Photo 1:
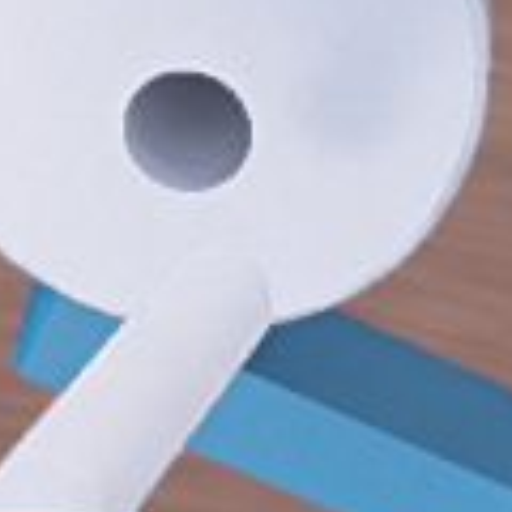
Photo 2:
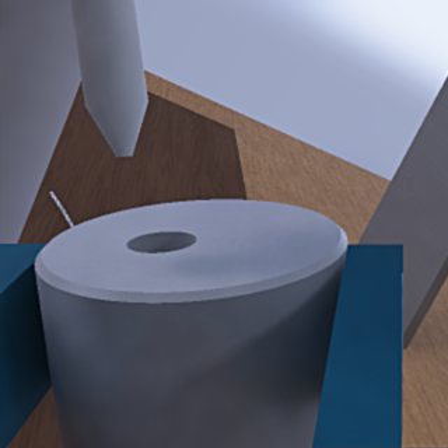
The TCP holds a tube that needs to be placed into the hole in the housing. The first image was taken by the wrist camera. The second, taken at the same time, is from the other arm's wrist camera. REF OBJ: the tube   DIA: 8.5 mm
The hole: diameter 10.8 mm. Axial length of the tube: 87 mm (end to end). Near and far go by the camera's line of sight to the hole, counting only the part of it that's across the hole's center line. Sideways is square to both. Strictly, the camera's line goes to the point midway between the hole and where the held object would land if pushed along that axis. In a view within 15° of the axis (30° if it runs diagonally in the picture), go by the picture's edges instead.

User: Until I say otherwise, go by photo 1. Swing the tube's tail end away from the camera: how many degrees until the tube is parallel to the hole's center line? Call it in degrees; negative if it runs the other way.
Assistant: -4
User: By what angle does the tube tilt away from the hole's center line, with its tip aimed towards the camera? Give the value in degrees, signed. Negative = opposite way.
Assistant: 4
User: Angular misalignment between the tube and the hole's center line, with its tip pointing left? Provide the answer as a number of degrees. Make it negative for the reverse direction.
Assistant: -11
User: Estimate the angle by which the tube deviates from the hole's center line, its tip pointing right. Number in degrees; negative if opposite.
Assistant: 11
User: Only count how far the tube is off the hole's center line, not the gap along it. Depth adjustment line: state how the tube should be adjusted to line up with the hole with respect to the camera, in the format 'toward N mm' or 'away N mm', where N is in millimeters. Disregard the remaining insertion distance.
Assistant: toward 3 mm
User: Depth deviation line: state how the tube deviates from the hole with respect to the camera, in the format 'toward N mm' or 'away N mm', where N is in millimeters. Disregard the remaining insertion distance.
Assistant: away 3 mm
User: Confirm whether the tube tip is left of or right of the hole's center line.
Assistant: Right
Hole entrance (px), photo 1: (187, 131)
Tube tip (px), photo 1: (248, 263)
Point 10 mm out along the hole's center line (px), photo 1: (172, 173)
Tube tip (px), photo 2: (124, 156)
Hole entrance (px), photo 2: (162, 241)
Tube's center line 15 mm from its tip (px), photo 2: (109, 52)
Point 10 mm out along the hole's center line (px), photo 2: (156, 181)
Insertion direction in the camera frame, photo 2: [-0.01, 0.96, 0.30]
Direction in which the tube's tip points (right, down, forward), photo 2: [0.09, 0.99, 0.12]
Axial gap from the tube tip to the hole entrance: 16 mm
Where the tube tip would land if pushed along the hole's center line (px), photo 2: (135, 259)
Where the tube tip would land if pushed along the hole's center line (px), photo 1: (266, 192)
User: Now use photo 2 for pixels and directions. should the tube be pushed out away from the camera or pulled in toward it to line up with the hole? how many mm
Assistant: pushed out away from the camera, 7 mm
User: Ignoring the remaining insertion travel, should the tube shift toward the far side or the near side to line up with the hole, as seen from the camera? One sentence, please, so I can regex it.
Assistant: It should shift toward the far side.
